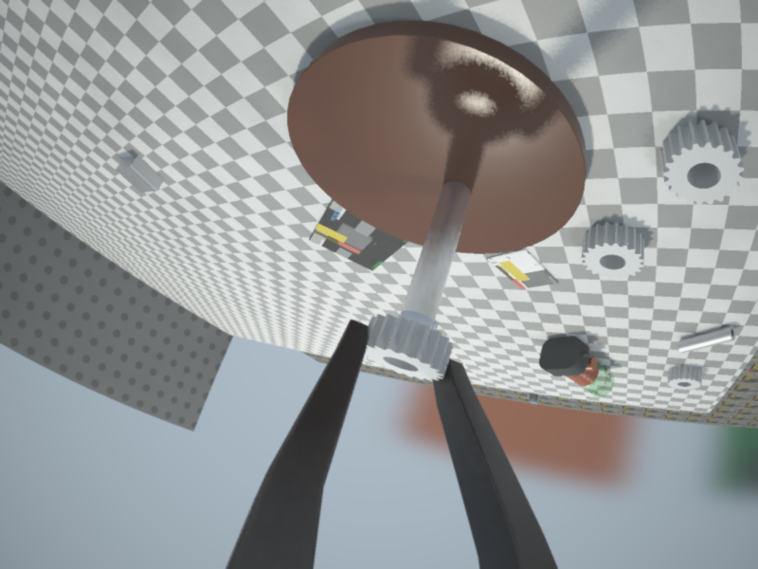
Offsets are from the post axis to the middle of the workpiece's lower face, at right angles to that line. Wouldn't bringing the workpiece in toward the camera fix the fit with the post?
No
